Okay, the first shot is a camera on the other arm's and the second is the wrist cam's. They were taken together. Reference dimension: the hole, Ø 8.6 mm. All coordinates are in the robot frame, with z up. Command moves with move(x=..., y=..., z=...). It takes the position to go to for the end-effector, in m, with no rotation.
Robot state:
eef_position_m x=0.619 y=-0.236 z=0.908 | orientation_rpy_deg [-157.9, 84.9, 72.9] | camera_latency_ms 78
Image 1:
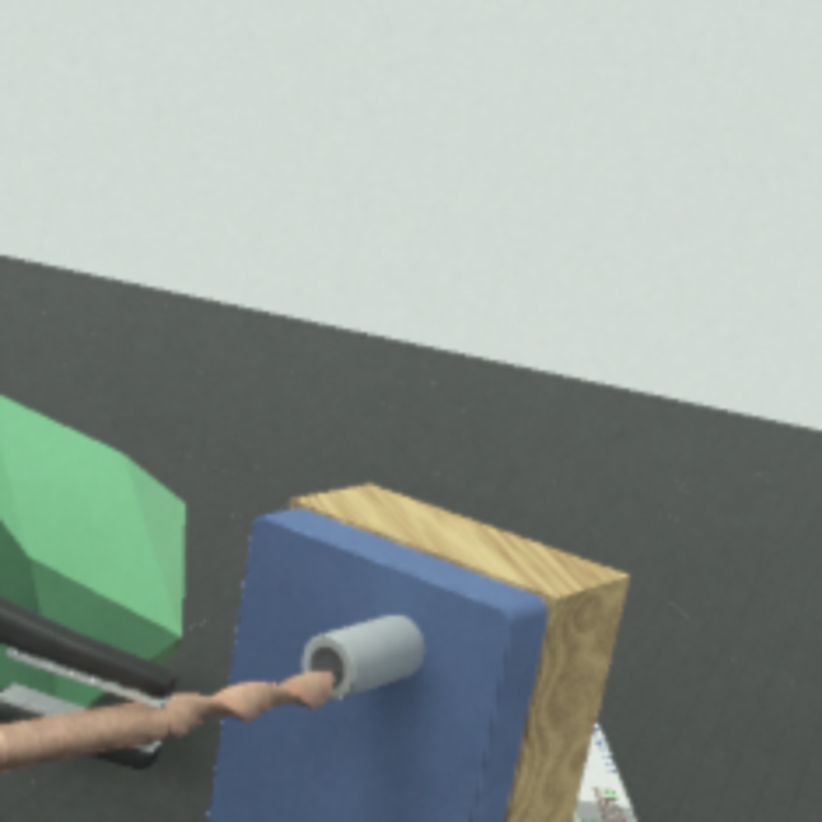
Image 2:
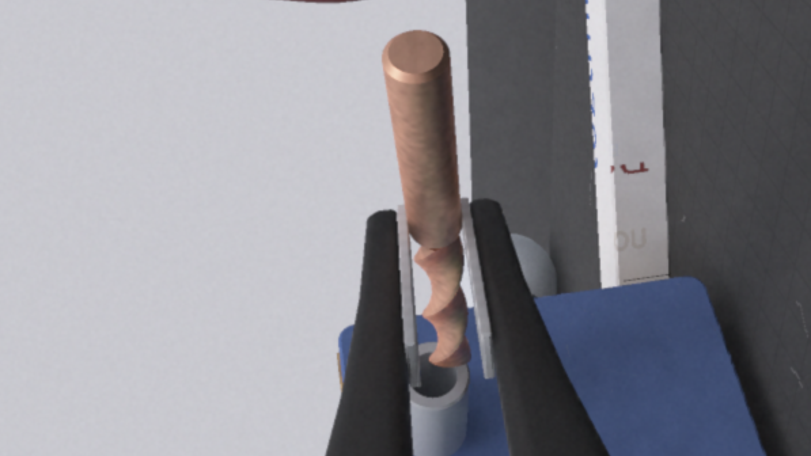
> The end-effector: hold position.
move(x=0.619, y=-0.236, z=0.908)
